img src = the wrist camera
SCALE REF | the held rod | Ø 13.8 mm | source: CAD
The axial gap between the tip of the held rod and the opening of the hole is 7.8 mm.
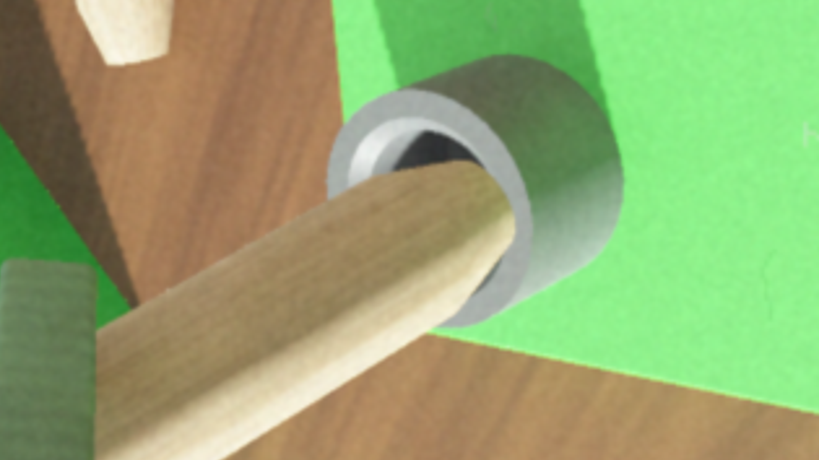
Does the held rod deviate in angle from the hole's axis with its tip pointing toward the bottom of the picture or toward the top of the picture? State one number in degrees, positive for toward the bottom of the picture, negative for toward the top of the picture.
-5
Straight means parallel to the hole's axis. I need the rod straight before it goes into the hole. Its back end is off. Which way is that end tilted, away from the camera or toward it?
Away from the camera.
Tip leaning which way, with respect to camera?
Toward the camera.
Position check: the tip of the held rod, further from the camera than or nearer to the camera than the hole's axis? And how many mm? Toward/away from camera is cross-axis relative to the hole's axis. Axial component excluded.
13 mm nearer
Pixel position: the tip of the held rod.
(477, 205)
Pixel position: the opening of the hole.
(423, 211)
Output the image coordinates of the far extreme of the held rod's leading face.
(451, 216)
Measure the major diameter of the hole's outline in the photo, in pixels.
161
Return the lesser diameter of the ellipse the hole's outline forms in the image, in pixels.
124
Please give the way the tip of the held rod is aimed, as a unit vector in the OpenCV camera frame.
[0.83, -0.46, 0.33]
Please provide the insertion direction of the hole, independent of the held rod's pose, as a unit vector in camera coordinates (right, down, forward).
[0.76, -0.31, 0.57]
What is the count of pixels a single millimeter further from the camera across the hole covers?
7.9
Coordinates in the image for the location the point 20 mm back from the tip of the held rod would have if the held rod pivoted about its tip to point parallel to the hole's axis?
(327, 275)
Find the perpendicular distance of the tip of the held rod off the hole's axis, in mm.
13
